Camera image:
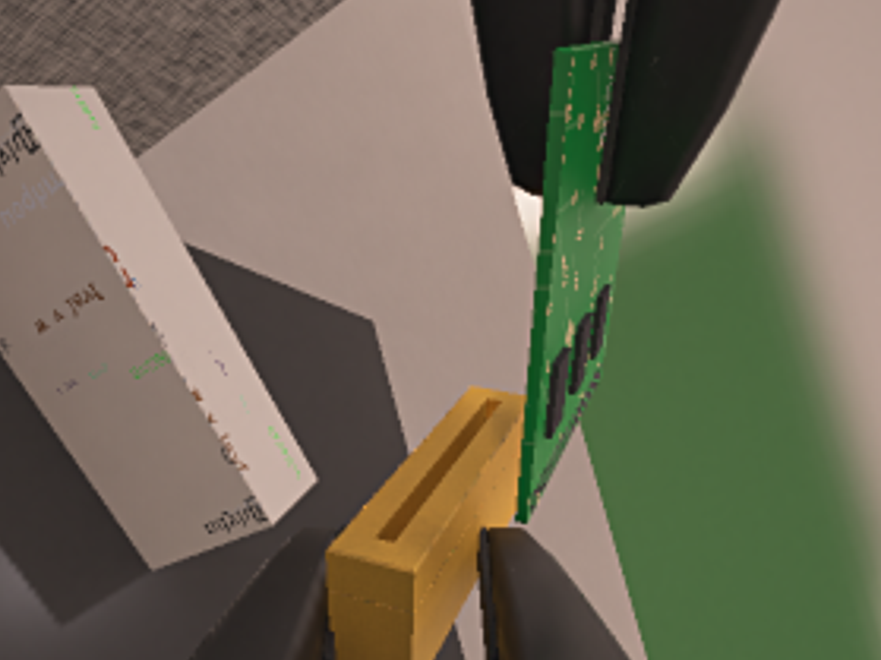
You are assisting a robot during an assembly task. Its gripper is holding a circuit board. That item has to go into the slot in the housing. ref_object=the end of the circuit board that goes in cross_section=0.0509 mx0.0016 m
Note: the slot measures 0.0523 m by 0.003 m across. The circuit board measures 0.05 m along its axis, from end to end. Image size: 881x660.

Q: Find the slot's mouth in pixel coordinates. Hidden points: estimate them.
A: (448, 458)

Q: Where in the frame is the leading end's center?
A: (564, 438)

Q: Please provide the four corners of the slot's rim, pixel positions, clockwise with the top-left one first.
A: (487, 398), (501, 401), (394, 542), (374, 537)

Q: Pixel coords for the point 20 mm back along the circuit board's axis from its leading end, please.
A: (581, 306)

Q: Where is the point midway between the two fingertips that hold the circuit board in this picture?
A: (590, 198)

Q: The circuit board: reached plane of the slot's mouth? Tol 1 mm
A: No

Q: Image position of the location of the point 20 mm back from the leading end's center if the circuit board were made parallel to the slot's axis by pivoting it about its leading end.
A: (585, 306)

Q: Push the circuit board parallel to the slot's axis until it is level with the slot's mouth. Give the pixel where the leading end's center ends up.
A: (558, 479)

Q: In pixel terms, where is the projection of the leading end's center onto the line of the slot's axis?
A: (450, 418)

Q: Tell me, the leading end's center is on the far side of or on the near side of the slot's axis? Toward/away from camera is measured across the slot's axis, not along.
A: Near side

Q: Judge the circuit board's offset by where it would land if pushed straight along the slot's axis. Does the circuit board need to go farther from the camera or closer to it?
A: Farther from the camera, by 3 mm.

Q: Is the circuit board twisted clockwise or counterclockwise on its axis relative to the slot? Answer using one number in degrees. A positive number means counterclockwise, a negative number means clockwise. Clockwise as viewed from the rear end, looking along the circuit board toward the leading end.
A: 0

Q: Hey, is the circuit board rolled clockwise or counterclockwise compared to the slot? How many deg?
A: 0°

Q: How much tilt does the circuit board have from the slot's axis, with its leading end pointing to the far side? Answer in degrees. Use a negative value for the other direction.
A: 1
